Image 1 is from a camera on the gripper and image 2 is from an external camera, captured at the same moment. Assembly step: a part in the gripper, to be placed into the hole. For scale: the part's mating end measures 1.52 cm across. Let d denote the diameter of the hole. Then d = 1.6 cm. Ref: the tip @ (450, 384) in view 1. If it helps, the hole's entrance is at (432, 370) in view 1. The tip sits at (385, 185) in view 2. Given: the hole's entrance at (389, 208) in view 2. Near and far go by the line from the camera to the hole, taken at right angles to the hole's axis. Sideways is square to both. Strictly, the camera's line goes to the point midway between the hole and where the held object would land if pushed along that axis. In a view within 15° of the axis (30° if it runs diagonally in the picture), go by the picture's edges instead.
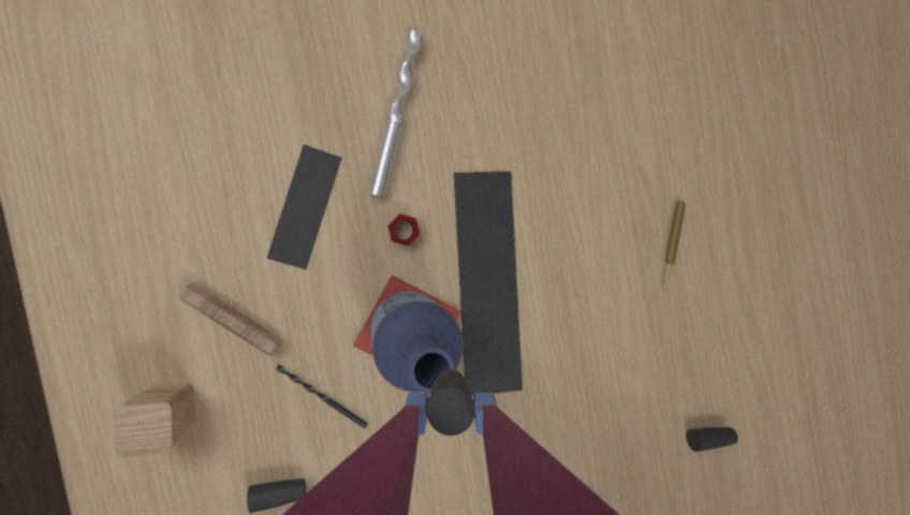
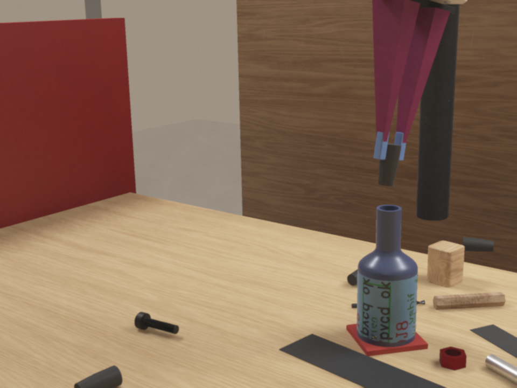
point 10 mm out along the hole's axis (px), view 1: (435, 376)
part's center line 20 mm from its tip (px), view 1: (450, 399)
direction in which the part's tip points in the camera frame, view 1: [0.00, 0.00, 1.00]
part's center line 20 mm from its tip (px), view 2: (389, 160)
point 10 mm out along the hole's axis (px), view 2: (389, 196)
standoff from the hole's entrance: 20.3 mm
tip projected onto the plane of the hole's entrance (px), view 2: (384, 209)
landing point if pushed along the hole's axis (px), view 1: (442, 371)
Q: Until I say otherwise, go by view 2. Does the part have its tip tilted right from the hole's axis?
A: no
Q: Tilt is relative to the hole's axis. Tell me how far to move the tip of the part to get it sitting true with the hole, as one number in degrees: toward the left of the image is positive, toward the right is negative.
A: -7°
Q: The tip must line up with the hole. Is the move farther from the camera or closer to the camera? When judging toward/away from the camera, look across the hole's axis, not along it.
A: farther
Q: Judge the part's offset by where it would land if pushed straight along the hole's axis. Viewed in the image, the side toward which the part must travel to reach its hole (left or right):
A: Right
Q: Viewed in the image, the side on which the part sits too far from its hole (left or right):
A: Left
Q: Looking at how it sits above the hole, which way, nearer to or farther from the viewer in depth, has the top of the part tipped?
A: Away from the viewer
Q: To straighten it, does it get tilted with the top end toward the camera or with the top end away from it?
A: Top toward
